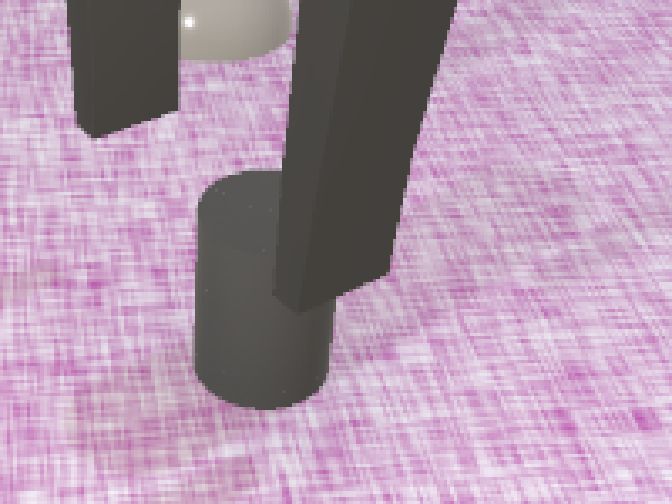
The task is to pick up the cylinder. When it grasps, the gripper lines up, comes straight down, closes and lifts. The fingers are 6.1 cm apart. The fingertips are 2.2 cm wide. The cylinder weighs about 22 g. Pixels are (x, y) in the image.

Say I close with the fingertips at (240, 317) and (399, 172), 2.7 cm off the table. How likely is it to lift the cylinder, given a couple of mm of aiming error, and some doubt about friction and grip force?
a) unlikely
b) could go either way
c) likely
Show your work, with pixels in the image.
Way in: clear.
The fingers overlap it by 1.2 cm from their tips.
Width at the pads: 2.7 cm
Once gripped, the pads press on it head-on.
Weight: about 22 g
Center of mass: (266, 290), 0.5 cm horizontally from the middle of where it's gripped
The pads can hold that.
Answer: c
